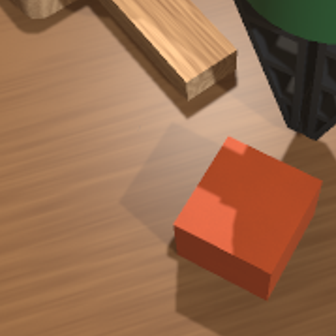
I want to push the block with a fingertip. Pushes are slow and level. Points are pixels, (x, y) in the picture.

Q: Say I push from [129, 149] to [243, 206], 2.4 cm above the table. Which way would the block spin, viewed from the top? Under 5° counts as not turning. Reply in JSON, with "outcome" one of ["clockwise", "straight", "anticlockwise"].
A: {"outcome": "straight"}
